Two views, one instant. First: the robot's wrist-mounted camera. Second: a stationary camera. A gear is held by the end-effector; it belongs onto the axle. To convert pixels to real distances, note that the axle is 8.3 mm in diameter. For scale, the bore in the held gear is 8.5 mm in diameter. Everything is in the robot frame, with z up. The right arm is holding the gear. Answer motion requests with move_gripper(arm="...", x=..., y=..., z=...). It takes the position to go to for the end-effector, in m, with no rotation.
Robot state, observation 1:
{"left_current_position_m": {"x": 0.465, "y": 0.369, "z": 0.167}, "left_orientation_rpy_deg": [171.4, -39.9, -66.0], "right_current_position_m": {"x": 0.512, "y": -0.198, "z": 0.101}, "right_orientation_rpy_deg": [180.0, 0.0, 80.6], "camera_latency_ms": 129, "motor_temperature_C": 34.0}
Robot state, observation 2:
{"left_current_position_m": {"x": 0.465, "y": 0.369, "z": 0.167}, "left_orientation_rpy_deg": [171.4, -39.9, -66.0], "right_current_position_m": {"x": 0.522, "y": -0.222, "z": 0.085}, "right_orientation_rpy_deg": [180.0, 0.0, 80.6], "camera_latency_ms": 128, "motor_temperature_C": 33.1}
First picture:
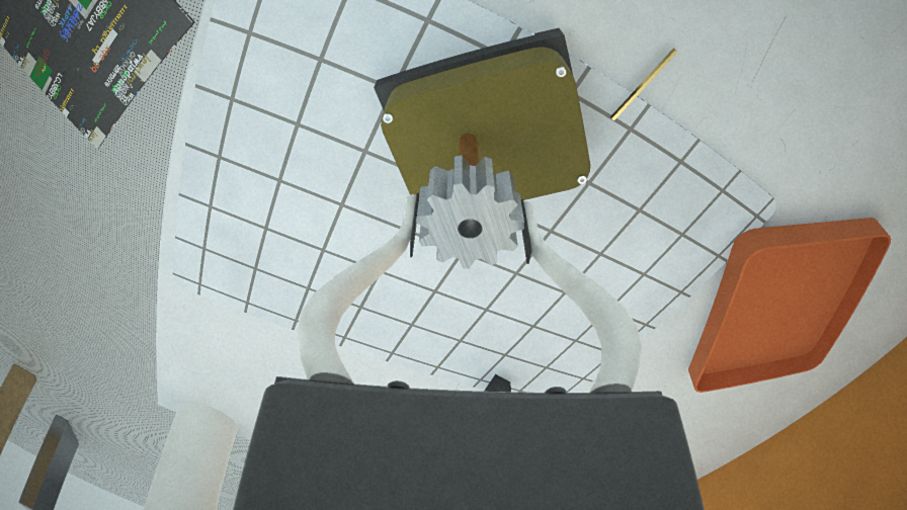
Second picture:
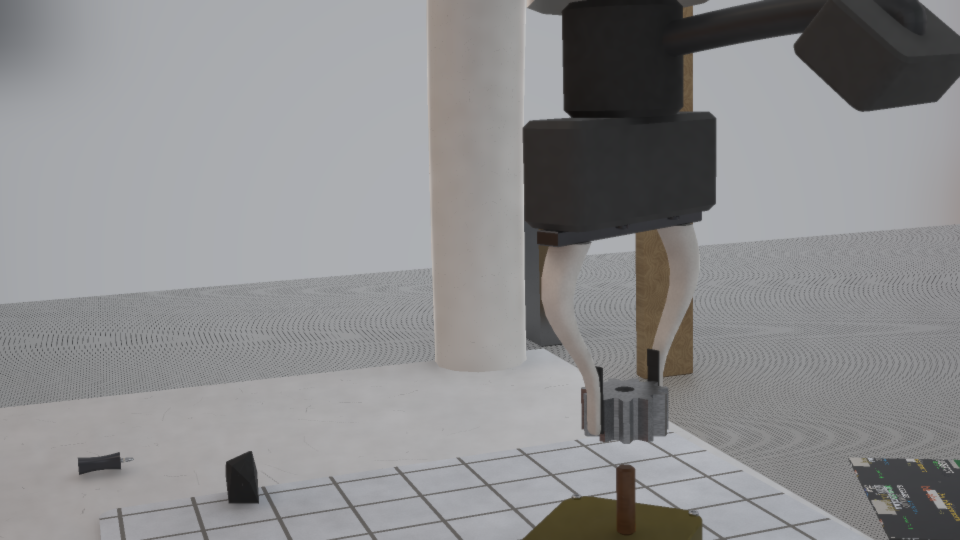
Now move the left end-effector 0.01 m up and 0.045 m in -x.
move_gripper(arm="left", x=0.420, y=0.369, z=0.177)
